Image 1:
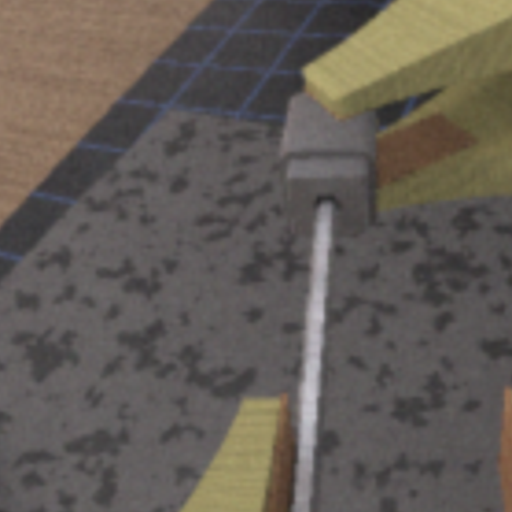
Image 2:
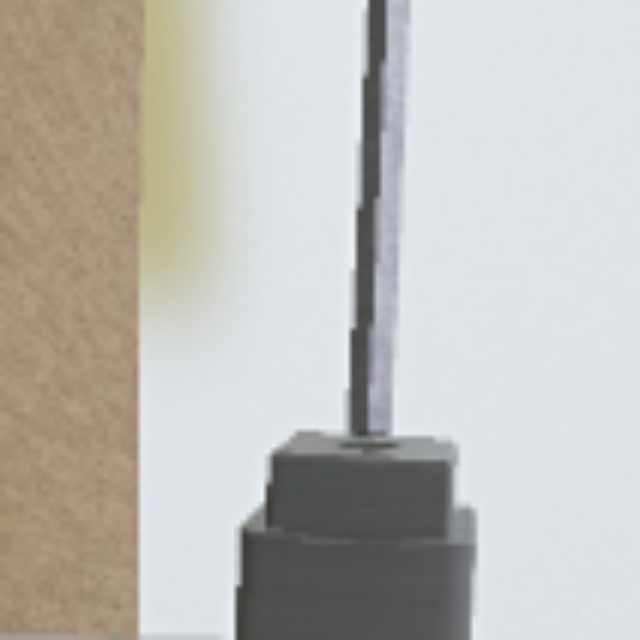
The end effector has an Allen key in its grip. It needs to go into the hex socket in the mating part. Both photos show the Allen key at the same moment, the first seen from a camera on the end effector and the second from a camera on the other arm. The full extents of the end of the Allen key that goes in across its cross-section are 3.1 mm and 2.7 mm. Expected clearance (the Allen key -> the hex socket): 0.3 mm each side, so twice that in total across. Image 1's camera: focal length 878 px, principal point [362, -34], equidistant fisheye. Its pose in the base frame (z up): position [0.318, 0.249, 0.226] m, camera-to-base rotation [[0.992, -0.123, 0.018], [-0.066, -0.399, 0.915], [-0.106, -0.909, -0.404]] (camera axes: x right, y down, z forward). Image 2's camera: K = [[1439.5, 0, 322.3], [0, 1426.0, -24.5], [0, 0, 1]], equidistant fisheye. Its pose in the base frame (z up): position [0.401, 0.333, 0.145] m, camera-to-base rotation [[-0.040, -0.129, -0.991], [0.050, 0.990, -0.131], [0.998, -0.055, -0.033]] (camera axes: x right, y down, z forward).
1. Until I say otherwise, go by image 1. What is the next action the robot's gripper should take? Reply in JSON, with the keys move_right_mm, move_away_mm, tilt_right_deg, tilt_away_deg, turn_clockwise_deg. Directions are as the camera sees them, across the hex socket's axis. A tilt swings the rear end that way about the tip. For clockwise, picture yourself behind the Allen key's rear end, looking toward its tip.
{"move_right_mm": 0.0, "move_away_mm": 0.0, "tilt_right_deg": 0, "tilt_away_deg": 0, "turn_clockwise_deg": 0}

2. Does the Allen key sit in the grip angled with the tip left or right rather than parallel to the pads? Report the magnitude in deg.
0°

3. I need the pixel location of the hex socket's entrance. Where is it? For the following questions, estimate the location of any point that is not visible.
[327, 206]

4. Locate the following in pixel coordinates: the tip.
[327, 209]

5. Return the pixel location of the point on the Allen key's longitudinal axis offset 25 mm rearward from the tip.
[318, 320]

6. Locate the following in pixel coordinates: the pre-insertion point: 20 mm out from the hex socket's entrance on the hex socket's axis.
[320, 291]

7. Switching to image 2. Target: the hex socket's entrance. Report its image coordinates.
[368, 445]

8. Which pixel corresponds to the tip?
[369, 434]

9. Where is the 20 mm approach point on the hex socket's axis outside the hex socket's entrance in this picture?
[383, 133]

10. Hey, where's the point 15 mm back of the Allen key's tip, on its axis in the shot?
[380, 199]

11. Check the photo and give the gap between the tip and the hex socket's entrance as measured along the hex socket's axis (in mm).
0.7 mm

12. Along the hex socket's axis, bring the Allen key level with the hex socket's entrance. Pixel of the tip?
[368, 445]

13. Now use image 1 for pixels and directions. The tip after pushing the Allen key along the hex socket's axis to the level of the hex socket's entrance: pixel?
[327, 206]
